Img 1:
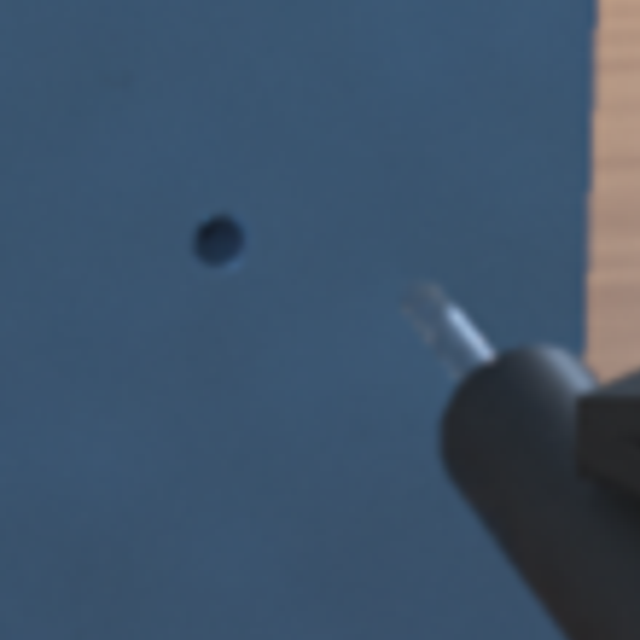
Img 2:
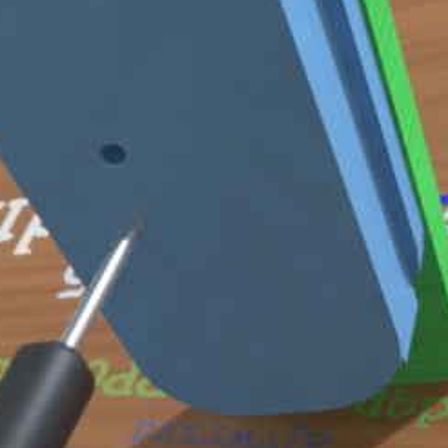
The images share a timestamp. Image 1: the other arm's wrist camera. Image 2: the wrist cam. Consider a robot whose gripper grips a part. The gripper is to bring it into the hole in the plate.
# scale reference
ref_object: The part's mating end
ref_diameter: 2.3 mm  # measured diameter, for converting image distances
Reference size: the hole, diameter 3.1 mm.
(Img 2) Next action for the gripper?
Swing the part's back end 7° right and 3° closer to the camera, pivoting on its tip. Move the part 5.6 mm left and 5.2 mm farther from the camera. Then guide it straight in.
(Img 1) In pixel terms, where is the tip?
(406, 282)
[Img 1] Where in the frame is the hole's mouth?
(220, 243)
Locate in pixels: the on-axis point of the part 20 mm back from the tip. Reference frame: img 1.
(499, 398)
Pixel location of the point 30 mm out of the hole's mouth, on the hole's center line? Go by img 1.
(406, 429)
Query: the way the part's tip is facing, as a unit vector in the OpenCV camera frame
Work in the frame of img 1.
[-0.26, -0.34, 0.90]
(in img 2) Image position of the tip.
(146, 200)
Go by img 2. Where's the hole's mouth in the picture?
(113, 156)
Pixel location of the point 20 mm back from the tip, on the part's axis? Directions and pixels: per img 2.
(74, 334)
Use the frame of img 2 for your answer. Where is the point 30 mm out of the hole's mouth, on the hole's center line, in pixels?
(40, 345)
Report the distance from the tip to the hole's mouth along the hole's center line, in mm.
10.3
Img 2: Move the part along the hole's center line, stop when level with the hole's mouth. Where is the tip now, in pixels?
(169, 136)
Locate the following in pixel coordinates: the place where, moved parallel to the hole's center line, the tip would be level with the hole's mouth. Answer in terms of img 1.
(342, 224)
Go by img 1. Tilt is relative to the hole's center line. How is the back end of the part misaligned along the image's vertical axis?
Tilted up
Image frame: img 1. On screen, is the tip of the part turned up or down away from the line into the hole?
down
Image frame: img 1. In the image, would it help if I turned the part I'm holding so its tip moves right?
No
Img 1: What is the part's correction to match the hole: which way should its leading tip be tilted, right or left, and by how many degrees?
Left, 7 degrees
